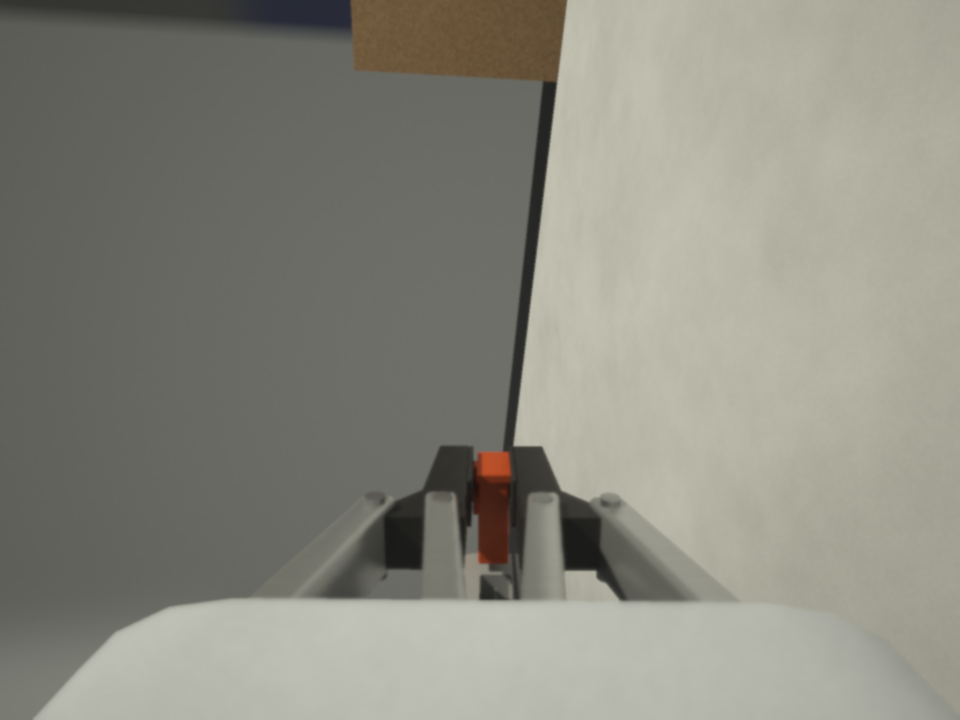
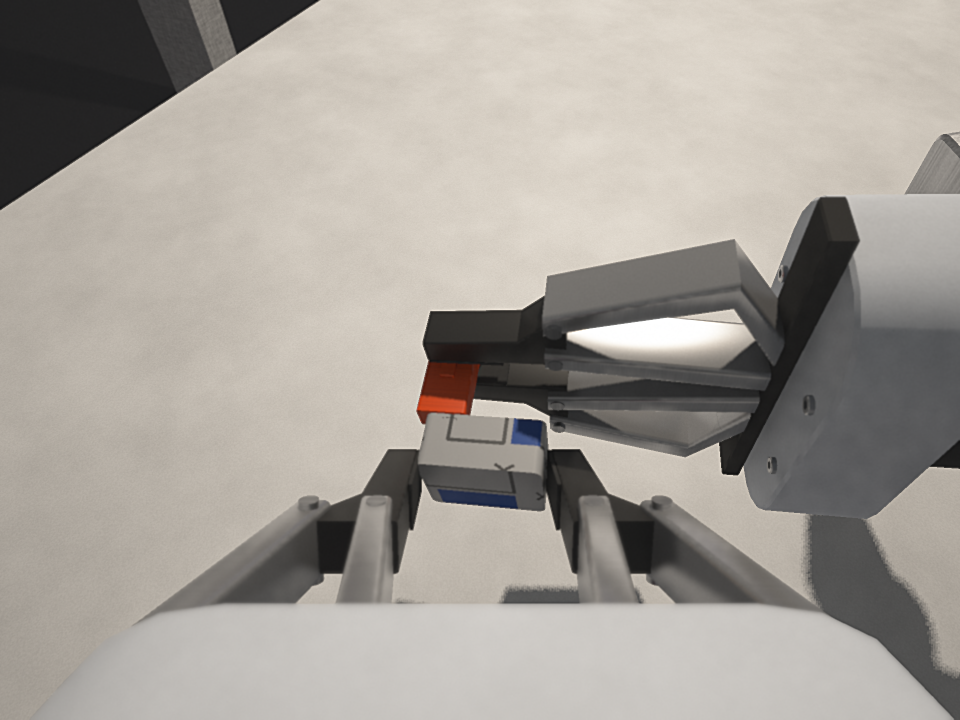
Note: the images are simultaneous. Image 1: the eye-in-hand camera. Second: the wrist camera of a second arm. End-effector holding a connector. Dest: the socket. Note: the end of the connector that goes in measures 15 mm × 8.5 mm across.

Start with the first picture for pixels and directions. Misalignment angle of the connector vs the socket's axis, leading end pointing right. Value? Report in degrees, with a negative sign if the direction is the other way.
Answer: 0

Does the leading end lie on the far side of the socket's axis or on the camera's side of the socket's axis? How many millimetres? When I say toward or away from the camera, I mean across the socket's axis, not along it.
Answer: far side, 15.5 mm

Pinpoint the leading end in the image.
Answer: (492, 550)

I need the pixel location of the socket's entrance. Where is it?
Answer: (495, 591)

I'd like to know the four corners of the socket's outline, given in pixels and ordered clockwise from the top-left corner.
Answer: (479, 574), (511, 574), (513, 609), (478, 609)

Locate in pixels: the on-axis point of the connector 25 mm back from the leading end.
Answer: (493, 469)

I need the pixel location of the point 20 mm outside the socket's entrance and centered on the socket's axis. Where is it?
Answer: (496, 522)

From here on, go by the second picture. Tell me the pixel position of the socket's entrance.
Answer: (492, 432)

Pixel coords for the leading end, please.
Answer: (442, 419)

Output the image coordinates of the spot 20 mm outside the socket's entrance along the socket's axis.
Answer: (500, 375)

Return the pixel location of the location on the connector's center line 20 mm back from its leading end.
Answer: (453, 365)

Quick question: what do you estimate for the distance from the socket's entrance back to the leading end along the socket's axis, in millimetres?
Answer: 2.8 mm

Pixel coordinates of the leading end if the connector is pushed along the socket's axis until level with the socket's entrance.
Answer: (440, 427)

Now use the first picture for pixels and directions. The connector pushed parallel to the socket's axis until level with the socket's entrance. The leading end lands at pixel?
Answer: (492, 558)

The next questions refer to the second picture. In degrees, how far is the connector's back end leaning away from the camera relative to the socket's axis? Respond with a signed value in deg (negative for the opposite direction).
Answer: 0
